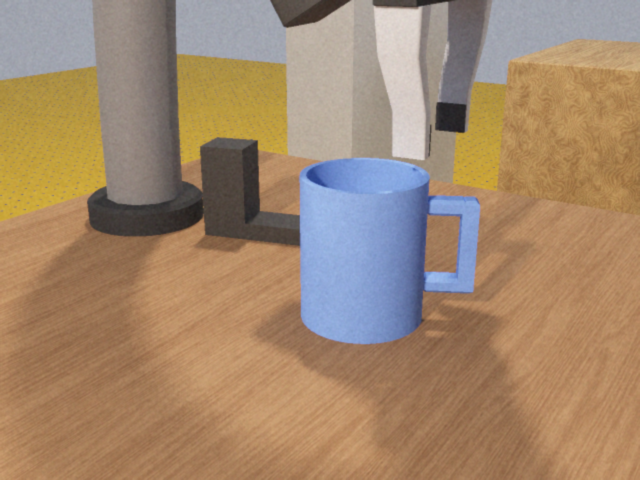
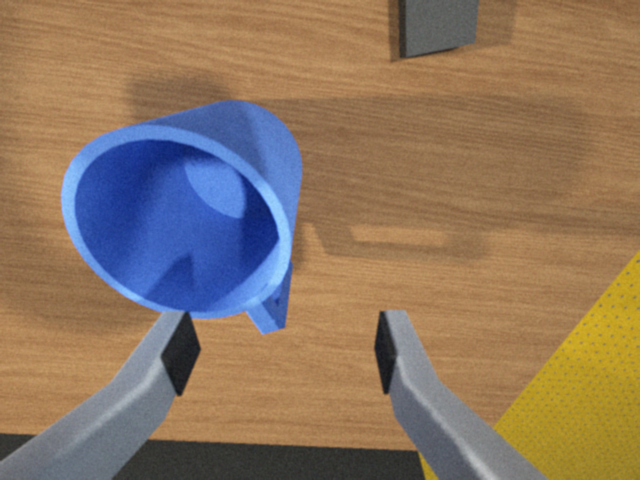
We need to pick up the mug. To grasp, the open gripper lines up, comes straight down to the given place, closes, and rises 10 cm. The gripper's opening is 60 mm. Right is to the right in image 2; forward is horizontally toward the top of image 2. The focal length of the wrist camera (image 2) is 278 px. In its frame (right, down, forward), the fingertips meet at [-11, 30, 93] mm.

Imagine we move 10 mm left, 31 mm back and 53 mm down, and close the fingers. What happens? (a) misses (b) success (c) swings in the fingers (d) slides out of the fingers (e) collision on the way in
b
